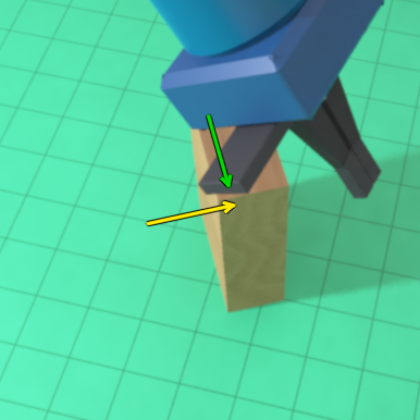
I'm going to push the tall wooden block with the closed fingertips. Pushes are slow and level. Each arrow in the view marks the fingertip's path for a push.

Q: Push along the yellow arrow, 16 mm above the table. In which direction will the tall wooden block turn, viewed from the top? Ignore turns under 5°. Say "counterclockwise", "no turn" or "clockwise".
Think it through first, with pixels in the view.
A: The push goes from (148, 223) to (233, 205).
In the view, it goes mostly right.
The center of mass is at (238, 198). Projected to the push's height, it's at (240, 236).
The push's line passes above the center of mass.
Pushing right, above the center of mass, turns it clockwise.
Answer: clockwise
